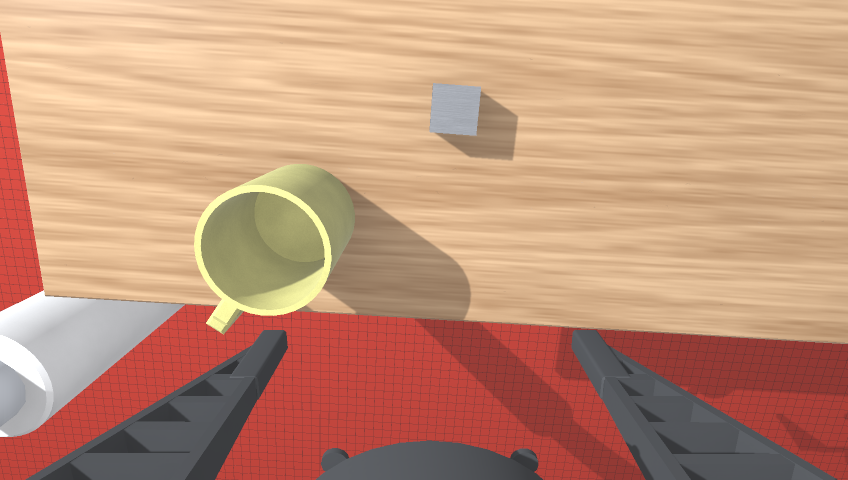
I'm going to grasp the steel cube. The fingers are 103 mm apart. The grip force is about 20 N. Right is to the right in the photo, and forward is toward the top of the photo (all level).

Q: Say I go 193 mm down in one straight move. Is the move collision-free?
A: No.
